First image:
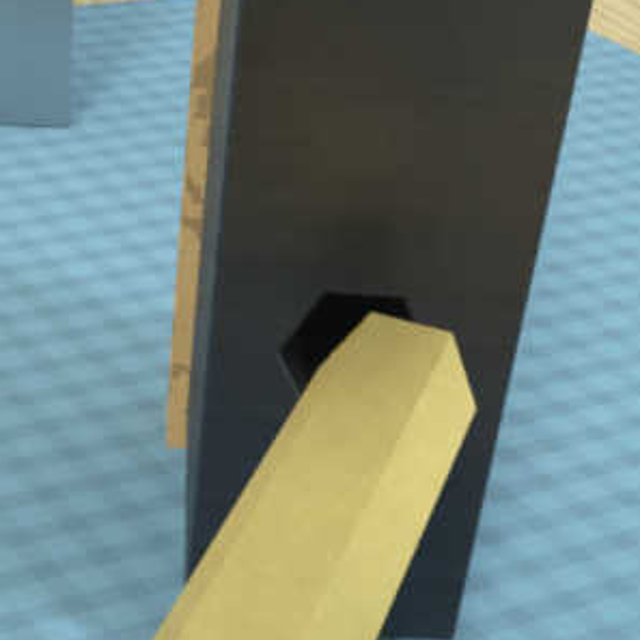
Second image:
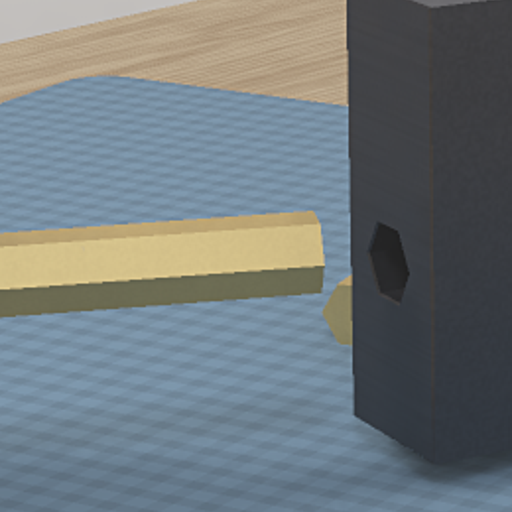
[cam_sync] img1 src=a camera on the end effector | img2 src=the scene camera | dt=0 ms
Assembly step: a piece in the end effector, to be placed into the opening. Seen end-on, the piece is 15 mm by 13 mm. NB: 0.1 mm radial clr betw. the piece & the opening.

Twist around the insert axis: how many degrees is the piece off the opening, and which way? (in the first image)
3°, clockwise
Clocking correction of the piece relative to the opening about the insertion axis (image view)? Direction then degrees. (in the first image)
CCW 3 deg
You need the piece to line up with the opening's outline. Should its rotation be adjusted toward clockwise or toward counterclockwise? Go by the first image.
It should be adjusted toward counterclockwise.
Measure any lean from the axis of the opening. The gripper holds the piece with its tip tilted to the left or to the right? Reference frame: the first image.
The tip is tilted to the right.
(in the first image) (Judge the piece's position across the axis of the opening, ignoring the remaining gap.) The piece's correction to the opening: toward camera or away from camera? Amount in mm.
Away from camera, 4.1 mm.
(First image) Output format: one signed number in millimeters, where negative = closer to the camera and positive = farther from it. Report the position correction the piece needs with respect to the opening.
4.1
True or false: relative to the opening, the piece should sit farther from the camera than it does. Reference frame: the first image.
True
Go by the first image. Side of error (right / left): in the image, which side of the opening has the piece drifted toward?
Right
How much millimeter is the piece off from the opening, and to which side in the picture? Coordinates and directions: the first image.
3.5 mm to the right
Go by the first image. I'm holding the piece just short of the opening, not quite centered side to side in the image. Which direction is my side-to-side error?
Rightward.
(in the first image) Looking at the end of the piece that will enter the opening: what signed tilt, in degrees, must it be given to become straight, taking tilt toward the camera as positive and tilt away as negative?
5°
